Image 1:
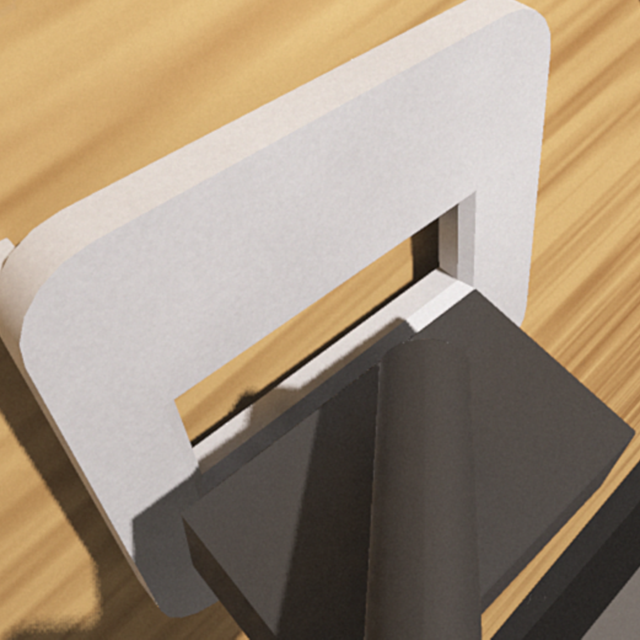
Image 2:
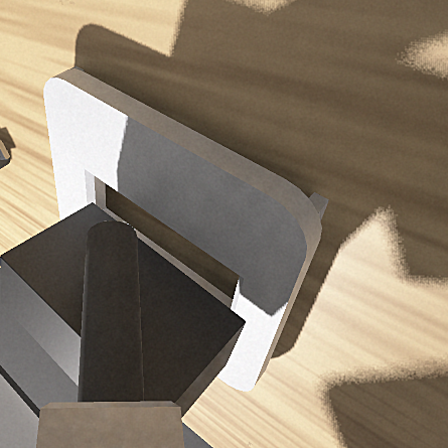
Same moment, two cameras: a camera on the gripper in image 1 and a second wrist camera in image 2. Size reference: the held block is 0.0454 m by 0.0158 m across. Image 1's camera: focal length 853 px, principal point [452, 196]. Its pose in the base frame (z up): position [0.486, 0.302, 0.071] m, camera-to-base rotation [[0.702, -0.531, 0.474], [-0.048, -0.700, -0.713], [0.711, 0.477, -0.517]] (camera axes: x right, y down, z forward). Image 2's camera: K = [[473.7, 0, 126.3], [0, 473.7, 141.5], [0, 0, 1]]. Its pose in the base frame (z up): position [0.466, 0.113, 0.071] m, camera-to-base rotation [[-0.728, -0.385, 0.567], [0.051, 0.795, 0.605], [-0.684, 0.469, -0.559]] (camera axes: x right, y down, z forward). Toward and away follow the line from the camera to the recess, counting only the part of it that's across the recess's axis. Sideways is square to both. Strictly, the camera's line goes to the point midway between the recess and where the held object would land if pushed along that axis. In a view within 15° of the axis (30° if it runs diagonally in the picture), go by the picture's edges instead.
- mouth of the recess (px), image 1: [345, 336]
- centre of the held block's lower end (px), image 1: [342, 417]
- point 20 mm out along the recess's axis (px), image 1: [451, 428]
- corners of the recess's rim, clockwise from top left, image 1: [181, 405], [467, 205], [465, 286], [209, 483]
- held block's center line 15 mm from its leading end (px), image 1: [423, 504]
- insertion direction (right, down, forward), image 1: [-0.71, -0.48, 0.52]
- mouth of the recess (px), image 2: [153, 244]
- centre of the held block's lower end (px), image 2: [155, 277]
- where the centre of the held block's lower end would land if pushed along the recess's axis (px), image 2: [177, 256]
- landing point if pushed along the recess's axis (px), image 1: [301, 379]
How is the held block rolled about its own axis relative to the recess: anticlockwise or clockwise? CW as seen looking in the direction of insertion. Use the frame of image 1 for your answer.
clockwise
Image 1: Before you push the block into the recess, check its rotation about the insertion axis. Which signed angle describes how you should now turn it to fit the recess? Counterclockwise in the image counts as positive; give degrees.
+1.8°
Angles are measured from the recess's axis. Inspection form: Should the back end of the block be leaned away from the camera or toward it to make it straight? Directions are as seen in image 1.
The back end should be leaned 9.1° toward the camera.
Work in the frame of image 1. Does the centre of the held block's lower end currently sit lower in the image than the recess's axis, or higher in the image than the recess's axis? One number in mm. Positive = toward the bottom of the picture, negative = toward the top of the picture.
+8
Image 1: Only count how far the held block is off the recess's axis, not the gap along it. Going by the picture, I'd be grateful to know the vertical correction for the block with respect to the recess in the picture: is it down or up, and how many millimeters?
Up, 8 mm
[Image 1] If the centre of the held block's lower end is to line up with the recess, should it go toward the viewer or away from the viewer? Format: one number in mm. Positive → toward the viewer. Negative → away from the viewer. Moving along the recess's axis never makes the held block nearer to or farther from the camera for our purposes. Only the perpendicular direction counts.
-1
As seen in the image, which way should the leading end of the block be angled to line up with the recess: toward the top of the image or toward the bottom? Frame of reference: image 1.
bottom
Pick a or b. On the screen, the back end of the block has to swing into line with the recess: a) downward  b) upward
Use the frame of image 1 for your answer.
b
